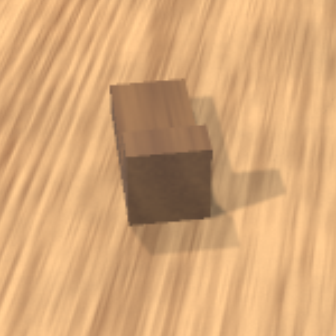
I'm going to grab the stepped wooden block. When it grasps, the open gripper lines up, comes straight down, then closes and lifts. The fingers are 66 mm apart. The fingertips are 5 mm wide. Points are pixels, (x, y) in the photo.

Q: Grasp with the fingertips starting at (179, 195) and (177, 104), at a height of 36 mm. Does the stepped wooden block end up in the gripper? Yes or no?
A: Yes
